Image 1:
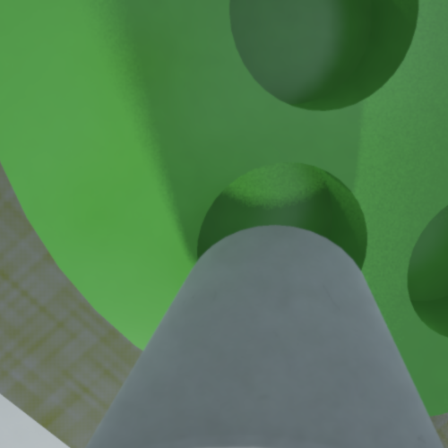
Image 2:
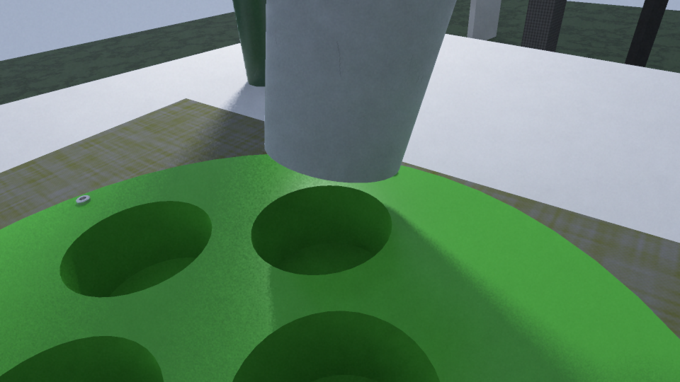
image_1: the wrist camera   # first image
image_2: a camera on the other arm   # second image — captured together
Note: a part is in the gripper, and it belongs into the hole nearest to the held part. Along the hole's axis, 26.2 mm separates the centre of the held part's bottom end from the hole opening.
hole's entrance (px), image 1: [284, 249]
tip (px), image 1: [275, 313]
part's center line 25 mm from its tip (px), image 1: [272, 366]
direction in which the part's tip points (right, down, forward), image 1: [0.09, -0.37, 0.92]
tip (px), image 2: [332, 152]
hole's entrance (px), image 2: [321, 224]
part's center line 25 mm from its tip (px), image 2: [343, 90]
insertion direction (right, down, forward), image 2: [0.06, 0.83, 0.56]
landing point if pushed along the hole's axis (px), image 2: [337, 206]
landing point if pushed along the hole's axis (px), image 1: [257, 279]
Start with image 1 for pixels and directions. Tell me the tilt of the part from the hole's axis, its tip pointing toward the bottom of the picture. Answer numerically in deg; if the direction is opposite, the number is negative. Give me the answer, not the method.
-5
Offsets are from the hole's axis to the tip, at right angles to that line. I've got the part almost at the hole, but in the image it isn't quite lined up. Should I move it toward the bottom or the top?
top
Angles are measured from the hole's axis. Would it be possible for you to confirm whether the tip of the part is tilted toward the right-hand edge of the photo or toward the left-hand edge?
It is tilted toward the right-hand edge.
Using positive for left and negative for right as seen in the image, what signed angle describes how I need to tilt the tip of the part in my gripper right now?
15°
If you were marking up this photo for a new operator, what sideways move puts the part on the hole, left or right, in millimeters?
Right, 9 mm
